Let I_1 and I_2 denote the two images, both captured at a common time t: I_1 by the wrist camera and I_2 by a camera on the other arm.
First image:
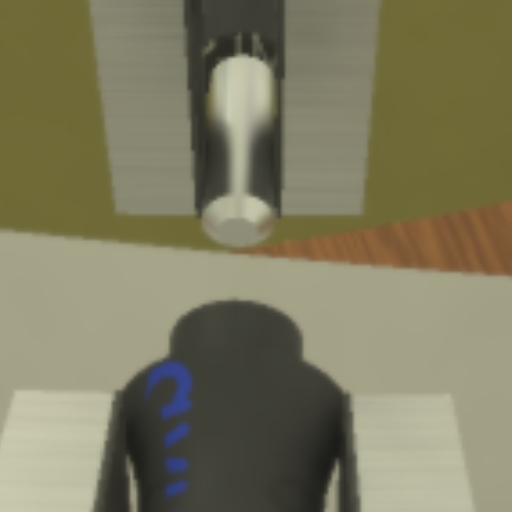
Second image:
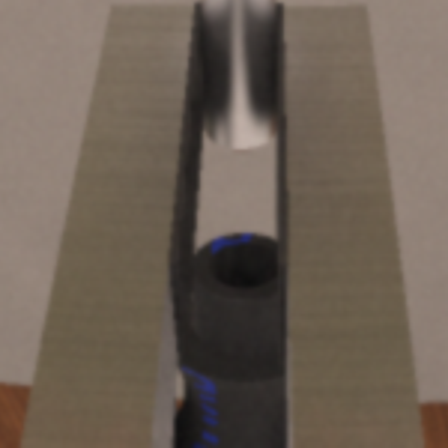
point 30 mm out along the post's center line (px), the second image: [243, 306]
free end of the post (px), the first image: [237, 232]

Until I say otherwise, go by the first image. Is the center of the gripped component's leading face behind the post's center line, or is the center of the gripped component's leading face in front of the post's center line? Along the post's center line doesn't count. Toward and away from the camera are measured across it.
in front

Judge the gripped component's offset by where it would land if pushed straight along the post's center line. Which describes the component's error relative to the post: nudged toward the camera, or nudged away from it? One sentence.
It's nudged toward the camera.
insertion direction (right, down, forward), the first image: [0.01, -0.62, 0.79]
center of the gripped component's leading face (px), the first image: [236, 341]
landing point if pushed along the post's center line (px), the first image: [240, 219]
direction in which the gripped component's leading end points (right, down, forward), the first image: [0.01, -0.62, 0.79]
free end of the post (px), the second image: [240, 141]
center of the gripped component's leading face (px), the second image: [244, 264]
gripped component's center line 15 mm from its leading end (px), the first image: [232, 450]

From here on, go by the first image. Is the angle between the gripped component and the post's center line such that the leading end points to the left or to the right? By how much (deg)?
0 deg
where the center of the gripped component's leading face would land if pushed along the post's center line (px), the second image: [242, 151]
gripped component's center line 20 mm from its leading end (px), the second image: [245, 361]
